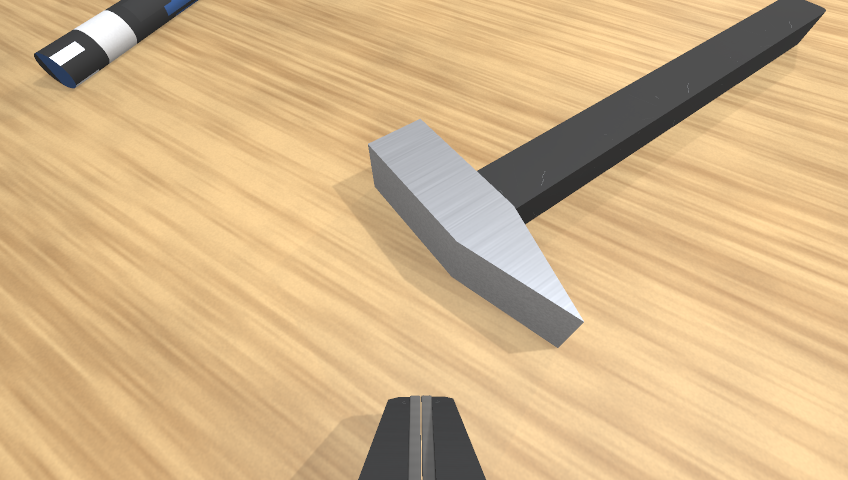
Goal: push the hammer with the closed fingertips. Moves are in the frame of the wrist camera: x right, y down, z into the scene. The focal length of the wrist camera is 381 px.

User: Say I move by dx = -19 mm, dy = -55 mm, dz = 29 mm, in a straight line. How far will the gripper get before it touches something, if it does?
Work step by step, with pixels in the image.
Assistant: Path of the gripper's tip: [420, 407] to [357, 181]
Height above the table: 13 mm to 18 mm
Nothing is in the way.
Answer: All the way
